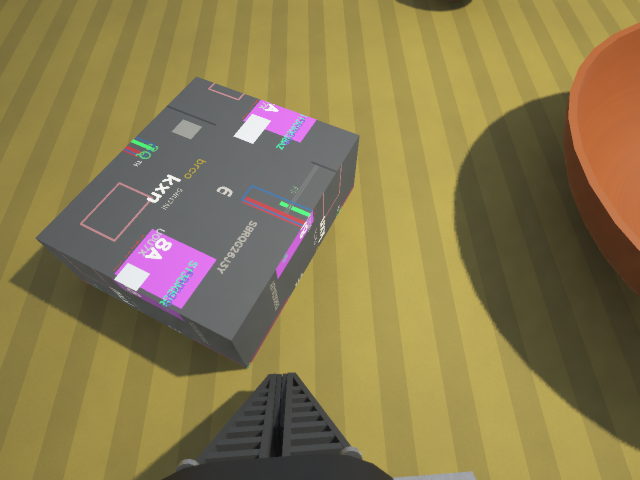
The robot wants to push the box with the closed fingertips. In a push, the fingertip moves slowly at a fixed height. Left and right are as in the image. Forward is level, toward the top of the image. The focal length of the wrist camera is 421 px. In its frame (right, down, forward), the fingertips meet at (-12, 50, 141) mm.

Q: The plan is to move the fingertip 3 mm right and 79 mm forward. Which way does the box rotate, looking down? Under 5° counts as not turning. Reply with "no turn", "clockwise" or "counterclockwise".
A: counterclockwise

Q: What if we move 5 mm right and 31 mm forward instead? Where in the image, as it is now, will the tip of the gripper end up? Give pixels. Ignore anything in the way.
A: (300, 304)
